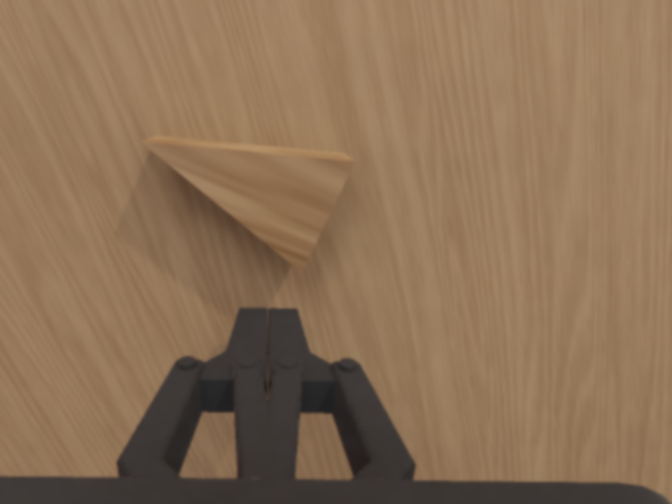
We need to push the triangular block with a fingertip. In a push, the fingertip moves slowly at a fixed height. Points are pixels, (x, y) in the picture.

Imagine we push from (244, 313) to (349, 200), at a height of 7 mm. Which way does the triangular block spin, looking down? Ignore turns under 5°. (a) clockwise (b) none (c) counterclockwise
c
